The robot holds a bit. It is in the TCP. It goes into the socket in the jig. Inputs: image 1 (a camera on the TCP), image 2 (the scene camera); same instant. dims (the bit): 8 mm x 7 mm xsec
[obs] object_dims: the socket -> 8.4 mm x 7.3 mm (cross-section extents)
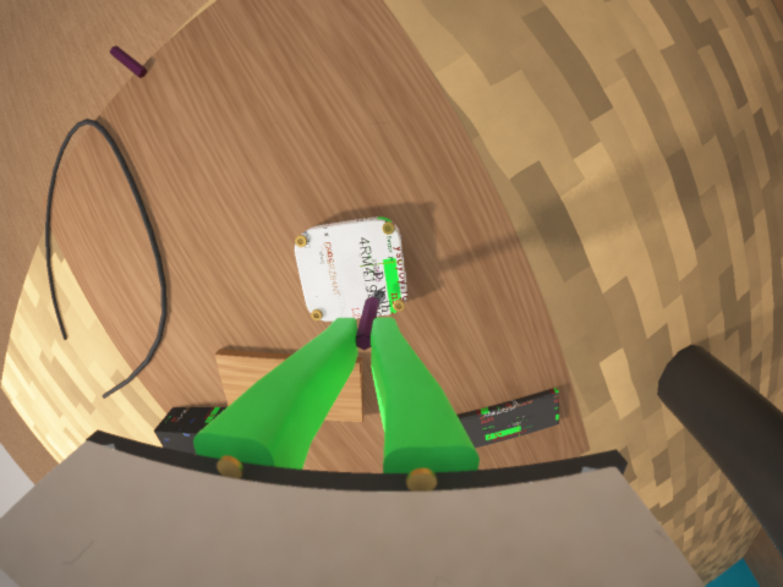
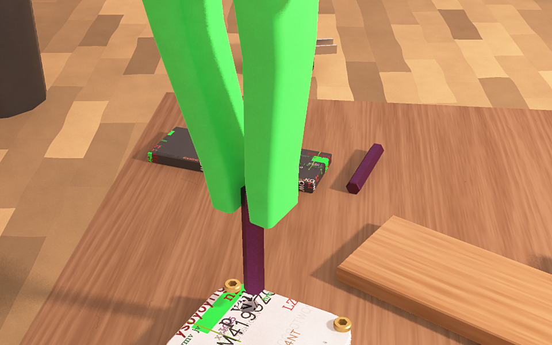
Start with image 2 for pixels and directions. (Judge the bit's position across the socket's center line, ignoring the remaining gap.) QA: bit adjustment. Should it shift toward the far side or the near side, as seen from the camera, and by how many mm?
Far side, 2 mm
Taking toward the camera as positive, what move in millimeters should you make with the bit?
-2 mm
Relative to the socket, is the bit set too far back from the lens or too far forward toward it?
Too far forward toward the lens, 2 mm.
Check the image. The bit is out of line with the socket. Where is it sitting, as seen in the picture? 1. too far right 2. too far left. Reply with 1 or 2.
1
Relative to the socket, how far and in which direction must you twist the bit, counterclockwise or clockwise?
Twist it 8° counterclockwise.
